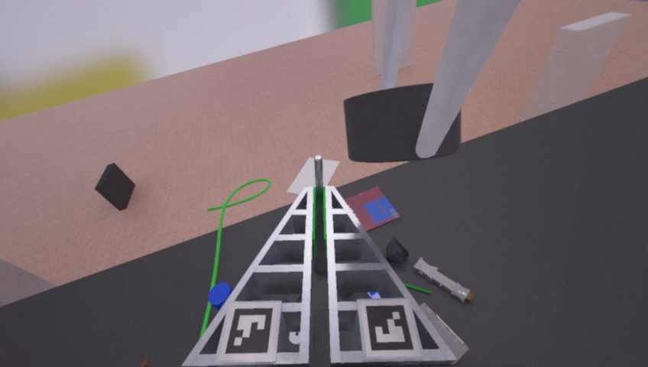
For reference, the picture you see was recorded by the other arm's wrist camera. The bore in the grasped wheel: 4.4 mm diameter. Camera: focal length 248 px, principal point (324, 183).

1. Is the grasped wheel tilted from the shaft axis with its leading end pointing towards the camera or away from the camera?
towards
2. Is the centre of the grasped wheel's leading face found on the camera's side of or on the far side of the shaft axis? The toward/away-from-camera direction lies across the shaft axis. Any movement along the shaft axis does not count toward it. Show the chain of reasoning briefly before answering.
Leading end at (401, 154), shaft at (318, 157)
Gap along the axis ≈ 12.9 mm
Pushed straight on, it lands at (394, 179)
Its miss has a component of 15.5 px towards the camera
Scale that way ≈ 1.52 px/mm
Offset = 15.5 / 1.52 = 10.2 mm
So: camera's side
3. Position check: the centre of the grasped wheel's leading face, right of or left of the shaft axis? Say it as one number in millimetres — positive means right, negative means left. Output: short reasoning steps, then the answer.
Leading end at (401, 154), shaft at (318, 157)
Gap along the axis ≈ 12.9 mm
Pushed straight on, it lands at (394, 179)
Its miss has a component of 77.9 px right
Scale that way ≈ 2.34 px/mm
Offset = 77.9 / 2.34 = 33.3 mm
So: +33.3
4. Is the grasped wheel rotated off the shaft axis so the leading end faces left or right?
right
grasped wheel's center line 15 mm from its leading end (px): (399, 113)
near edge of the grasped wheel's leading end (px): (404, 161)
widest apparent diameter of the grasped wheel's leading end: 112 px
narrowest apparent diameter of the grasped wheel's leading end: 13 px
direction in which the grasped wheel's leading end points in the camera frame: [0.11, 0.97, 0.20]
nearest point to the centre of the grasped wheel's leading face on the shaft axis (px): (317, 132)
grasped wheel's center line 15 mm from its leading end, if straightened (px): (410, 118)
